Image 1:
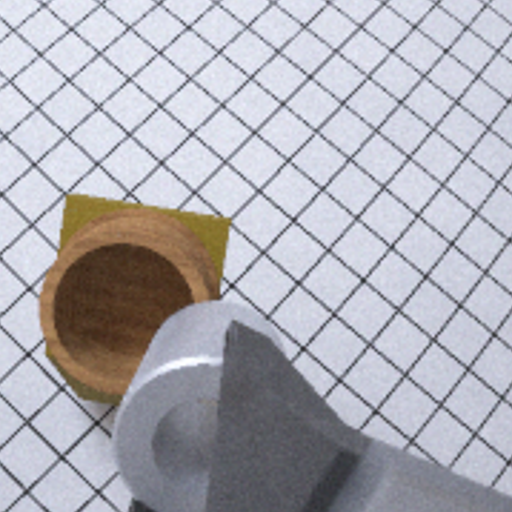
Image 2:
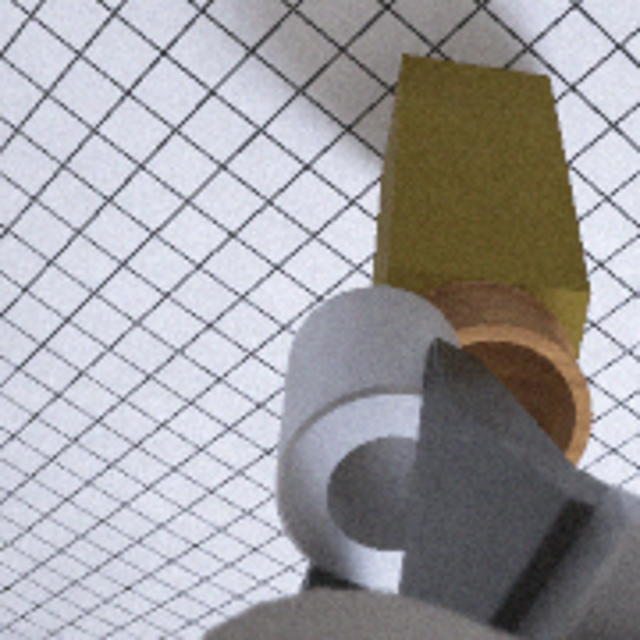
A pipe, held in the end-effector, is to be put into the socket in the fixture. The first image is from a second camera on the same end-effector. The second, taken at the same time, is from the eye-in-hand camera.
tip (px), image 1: (216,369)
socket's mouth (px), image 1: (123,314)
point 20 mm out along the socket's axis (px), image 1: (113,332)
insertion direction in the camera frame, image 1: [0.03, 0.02, 1.00]
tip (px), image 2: (375,370)
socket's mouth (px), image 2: (489,423)
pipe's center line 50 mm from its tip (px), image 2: (389,471)
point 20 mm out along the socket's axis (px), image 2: (501,458)
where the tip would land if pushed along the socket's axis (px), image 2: (375,365)
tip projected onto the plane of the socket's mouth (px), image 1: (216,365)
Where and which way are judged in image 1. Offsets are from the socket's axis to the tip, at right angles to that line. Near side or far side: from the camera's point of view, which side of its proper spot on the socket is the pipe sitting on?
Far side
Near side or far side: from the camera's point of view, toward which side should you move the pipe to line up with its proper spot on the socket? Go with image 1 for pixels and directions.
Near side
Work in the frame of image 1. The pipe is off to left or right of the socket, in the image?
Right
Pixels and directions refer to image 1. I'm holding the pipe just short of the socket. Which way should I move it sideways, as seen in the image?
Left.
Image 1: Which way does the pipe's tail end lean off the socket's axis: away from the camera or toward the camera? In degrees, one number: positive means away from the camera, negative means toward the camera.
-1
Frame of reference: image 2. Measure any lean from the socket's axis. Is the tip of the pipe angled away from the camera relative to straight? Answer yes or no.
no
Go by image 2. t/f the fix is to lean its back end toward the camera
true
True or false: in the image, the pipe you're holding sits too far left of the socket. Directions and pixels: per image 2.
True
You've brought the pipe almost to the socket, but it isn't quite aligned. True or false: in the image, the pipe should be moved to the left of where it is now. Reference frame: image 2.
False
